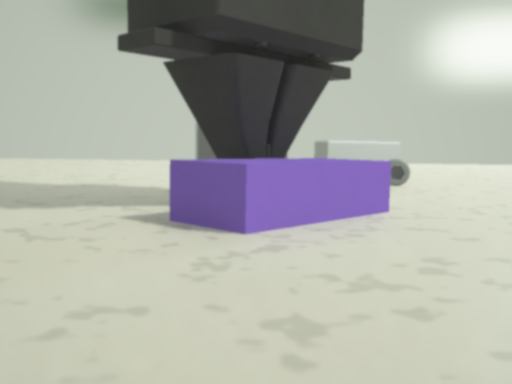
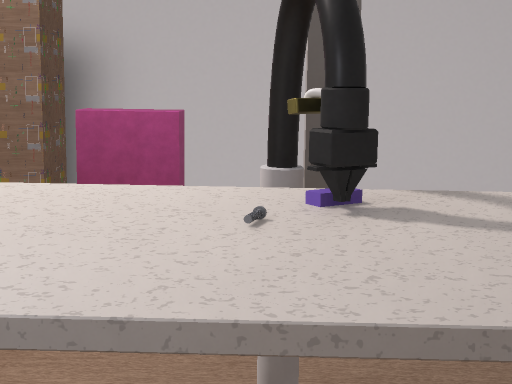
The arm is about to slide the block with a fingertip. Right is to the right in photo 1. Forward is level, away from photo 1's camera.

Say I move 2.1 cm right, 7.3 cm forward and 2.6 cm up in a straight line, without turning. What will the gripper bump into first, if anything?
Nothing
